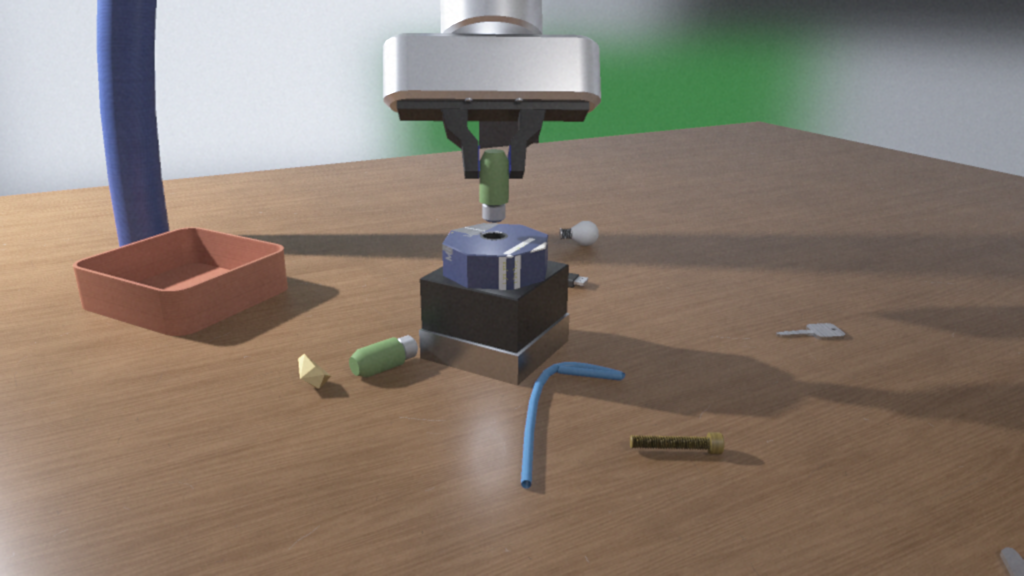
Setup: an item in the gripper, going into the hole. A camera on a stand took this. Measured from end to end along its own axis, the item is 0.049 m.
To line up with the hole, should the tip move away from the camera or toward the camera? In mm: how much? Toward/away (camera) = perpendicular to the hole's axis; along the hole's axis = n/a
Hard to tell from this view: probably between 4.0 mm toward and 6.0 mm away. A closer look or another angle would help.
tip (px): [493, 220]
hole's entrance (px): [493, 235]
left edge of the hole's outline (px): [482, 235]
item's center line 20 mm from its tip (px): [494, 192]
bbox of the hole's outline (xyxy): [482, 232, 505, 239]
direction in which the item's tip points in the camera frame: [-0.01, 0.93, 0.38]
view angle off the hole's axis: 72 degrees
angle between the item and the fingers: 29 degrees
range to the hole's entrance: 53.9 cm
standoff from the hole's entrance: 11.4 mm
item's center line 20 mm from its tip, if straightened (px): [493, 192]
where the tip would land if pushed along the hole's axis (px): [493, 235]
